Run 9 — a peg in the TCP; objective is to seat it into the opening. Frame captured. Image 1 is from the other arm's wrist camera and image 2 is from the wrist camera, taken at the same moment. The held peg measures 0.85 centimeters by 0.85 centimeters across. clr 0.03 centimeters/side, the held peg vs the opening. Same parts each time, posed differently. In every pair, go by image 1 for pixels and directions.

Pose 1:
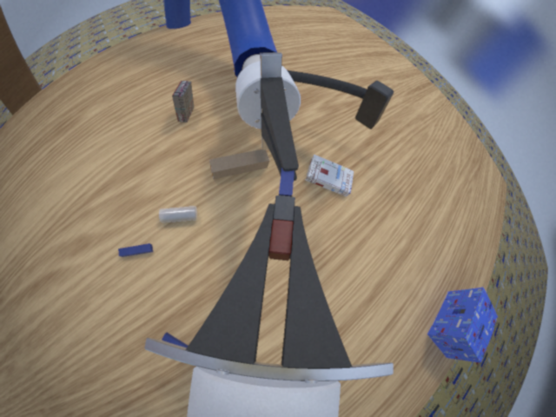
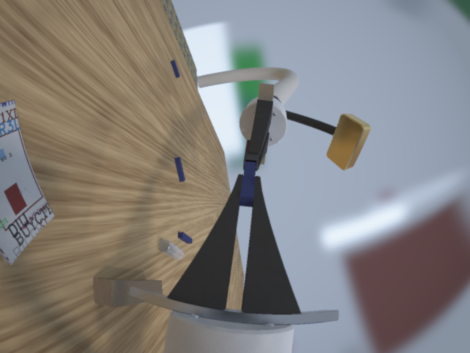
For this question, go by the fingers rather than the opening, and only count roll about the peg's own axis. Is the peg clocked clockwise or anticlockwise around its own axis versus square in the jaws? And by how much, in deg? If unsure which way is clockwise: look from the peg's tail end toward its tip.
0°
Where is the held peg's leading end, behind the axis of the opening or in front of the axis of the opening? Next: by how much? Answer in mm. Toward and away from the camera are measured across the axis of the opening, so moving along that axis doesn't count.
behind, 0.2 mm
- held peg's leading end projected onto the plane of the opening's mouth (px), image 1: (284, 201)
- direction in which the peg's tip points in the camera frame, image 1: [-0.09, 0.84, -0.53]

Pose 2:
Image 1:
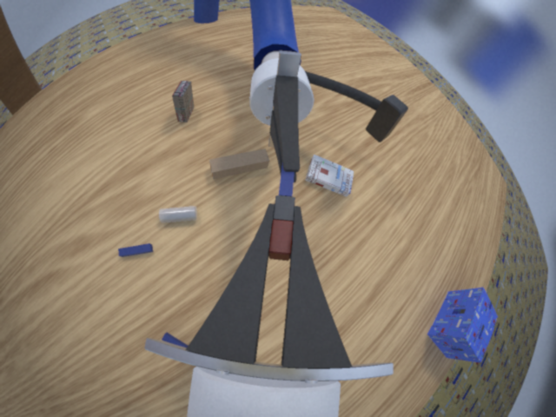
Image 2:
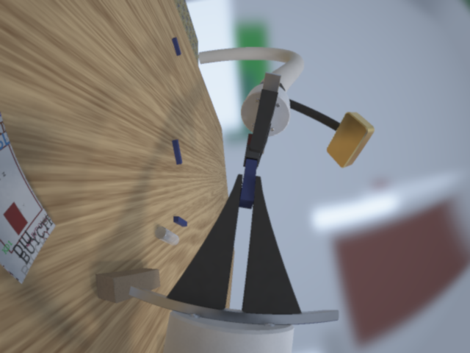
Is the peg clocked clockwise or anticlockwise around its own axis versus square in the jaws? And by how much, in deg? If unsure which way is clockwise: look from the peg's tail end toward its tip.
clockwise, 5°
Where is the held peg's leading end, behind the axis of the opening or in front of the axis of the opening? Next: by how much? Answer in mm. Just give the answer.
0.0 mm
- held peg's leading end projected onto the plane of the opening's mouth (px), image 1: (284, 201)
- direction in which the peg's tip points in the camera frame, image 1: [-0.09, 0.84, -0.54]

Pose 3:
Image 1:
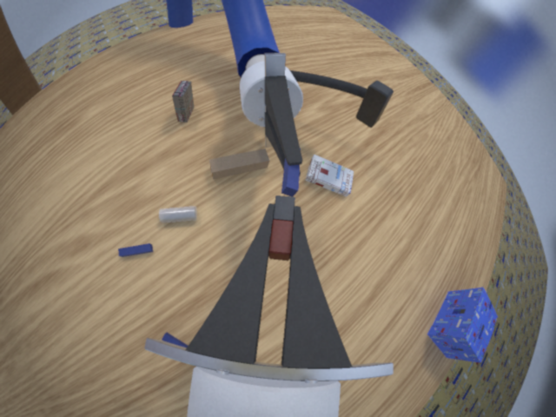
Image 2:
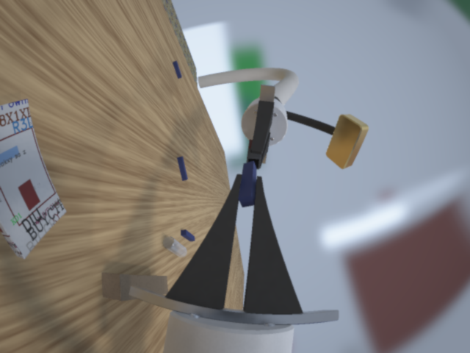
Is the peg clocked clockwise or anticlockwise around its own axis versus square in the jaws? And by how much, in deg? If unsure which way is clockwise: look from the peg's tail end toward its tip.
anticlockwise, 22°
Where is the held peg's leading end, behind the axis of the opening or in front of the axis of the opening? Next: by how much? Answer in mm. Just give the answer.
behind, 2.4 mm
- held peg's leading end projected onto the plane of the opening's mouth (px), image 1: (288, 203)
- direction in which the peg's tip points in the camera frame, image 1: [-0.09, 0.84, -0.54]

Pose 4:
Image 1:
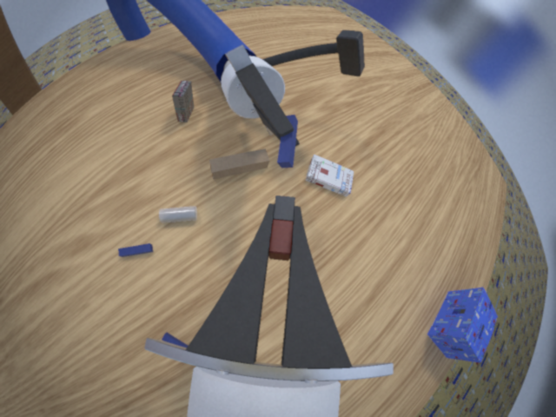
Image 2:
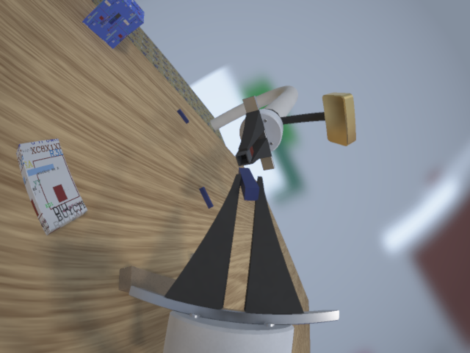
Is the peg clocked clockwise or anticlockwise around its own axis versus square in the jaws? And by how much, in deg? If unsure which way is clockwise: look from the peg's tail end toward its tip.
0°
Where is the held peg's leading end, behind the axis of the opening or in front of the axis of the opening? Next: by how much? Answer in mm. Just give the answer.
in front, 4.3 mm
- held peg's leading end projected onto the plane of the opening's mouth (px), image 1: (281, 196)
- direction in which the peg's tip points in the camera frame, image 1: [-0.12, 0.95, -0.27]
